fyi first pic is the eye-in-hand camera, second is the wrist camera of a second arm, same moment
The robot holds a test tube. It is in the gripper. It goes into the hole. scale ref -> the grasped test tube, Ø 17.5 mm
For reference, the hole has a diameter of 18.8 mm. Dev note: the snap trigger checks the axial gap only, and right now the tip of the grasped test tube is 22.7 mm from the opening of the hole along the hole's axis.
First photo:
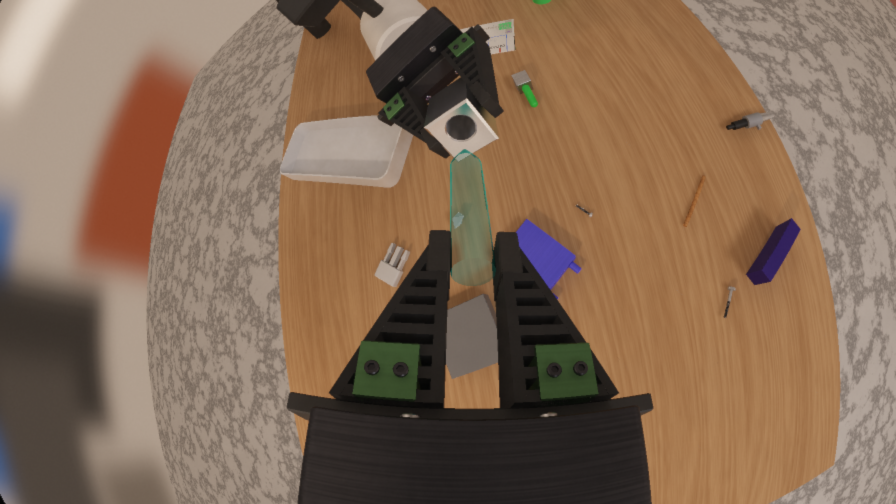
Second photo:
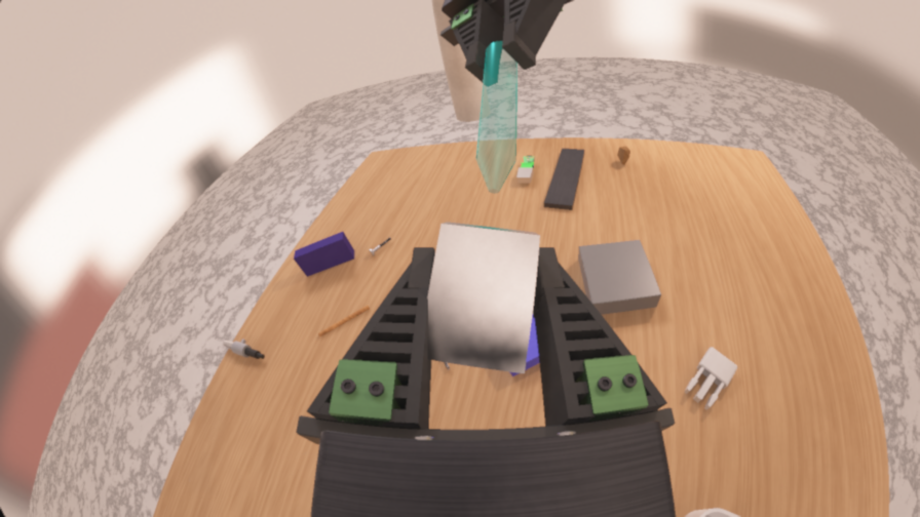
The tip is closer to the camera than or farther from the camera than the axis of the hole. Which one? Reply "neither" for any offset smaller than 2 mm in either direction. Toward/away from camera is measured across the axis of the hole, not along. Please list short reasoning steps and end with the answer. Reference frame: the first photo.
The first photo: tip at [464, 152], hole at [460, 128]
The second photo: tip at [493, 191], hole at [486, 238]
Let g be the gap along the axis, d the offset away from the first photo's camera, and s the offset to the right in the first photo
s ≈ 2.1 mm
In the first photo it looks 14.0 mm out along the axis: 0.49 g + 0.87 d - 0.01 s = 14.0
In the second photo it looks 20.1 mm out along the axis: 0.94 g - 0.26 d - 0.21 s = 20.1
Solving: g = 22.8 mm, d = 3.3 mm
So: farther
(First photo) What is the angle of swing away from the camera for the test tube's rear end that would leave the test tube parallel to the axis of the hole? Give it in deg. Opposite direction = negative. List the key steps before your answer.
Tip at [464, 152]
50 mm back along its center line: [468, 207]
If it were straight, that would be at [465, 211]
The difference has a component of 4.2 px closer to the camera
At about 1.54 px/mm, that's 4.2 / 1.54 = 2.7 mm
Its rear end leans asin(2.7 / 50) = 3° that way, so its tip points farther from the camera
So: +3
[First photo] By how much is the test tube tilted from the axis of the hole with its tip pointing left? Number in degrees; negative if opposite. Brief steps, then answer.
Tip at [464, 152]
50 mm back along its center line: [468, 207]
If it were straight, that would be at [465, 211]
The difference has a component of 3.1 px right
At about 2.14 px/mm, that's 3.1 / 2.14 = 1.4 mm
Its rear end leans asin(1.4 / 50) = 2° that way, so its tip points left
So: +2
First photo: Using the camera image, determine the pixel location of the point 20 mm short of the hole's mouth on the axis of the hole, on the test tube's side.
[461, 145]
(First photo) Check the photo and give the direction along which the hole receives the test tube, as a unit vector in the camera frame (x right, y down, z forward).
[0.02, -0.78, 0.63]
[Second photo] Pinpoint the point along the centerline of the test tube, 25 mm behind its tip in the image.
[497, 142]
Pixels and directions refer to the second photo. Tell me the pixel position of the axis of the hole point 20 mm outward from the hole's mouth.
[492, 192]
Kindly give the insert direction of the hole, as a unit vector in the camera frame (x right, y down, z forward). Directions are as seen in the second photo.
[-0.15, 0.95, -0.27]
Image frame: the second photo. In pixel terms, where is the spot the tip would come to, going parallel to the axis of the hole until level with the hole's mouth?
[486, 242]
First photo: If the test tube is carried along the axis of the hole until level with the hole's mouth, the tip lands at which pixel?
[464, 132]
